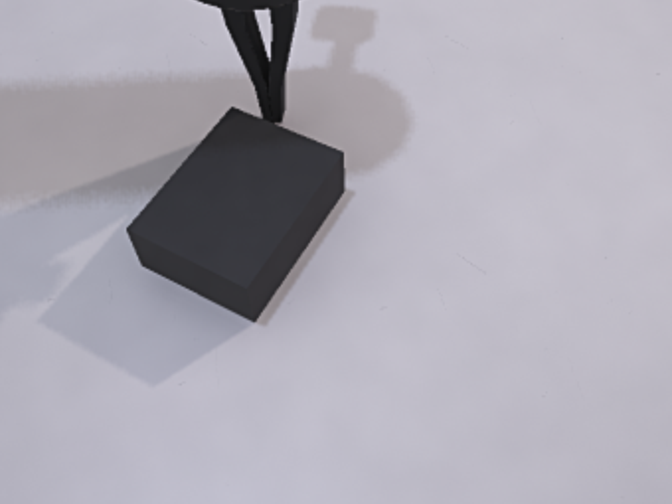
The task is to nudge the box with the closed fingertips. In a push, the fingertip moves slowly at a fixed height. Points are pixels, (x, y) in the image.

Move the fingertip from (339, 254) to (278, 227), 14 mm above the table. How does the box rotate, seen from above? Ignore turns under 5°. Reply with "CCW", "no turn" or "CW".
no turn
